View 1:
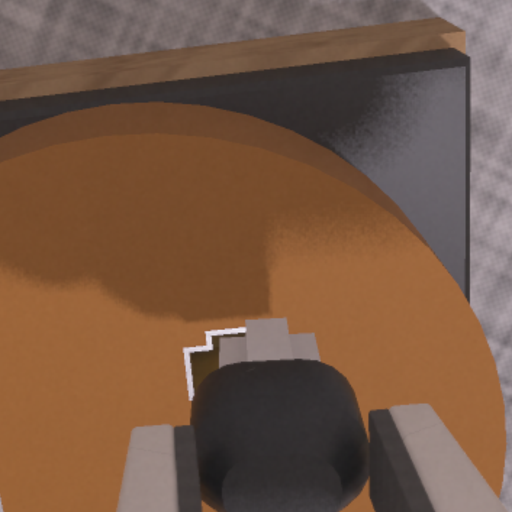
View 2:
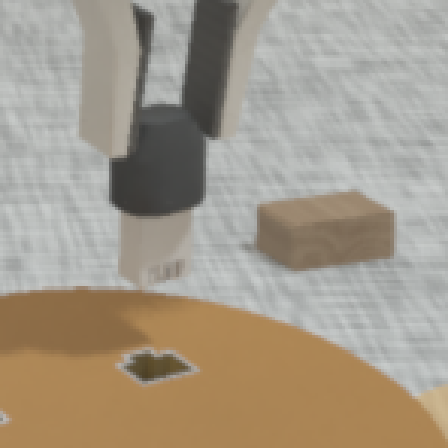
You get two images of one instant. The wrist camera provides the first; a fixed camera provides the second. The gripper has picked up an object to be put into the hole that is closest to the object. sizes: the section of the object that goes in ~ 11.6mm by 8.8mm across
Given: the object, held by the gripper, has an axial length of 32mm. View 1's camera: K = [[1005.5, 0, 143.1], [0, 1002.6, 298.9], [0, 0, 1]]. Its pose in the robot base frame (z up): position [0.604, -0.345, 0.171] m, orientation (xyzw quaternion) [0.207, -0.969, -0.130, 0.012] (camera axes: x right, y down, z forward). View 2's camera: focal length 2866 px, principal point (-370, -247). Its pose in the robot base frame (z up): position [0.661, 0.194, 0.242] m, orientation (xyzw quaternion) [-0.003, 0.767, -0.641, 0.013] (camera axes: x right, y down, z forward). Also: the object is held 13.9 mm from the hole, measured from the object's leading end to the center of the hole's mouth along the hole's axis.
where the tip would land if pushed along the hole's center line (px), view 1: (257, 314)
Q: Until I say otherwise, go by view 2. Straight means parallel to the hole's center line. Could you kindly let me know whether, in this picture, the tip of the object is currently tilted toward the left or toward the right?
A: The tip is tilted toward the right.
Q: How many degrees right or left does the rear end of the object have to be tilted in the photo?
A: 4.5° right.
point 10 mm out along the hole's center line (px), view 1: (238, 403)
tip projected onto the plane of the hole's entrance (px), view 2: (146, 343)
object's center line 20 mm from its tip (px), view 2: (157, 175)
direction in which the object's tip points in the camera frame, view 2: [0.02, 0.96, 0.27]
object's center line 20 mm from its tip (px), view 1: (275, 433)
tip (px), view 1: (267, 359)
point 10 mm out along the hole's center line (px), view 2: (163, 318)
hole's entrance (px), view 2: (157, 367)
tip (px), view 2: (154, 276)
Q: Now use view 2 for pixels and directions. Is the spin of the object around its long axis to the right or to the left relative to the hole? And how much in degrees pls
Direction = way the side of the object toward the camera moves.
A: left, 1.6°
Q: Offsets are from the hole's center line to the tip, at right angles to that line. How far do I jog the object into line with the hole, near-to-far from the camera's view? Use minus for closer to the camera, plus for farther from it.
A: -8.7 mm
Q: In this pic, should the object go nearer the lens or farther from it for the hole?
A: Nearer
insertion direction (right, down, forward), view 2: [-0.05, 0.95, 0.29]
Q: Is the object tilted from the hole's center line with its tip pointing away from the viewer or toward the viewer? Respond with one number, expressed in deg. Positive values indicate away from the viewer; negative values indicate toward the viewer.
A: -0.4
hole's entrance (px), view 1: (233, 369)
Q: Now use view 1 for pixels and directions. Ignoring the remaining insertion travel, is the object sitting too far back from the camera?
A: No.
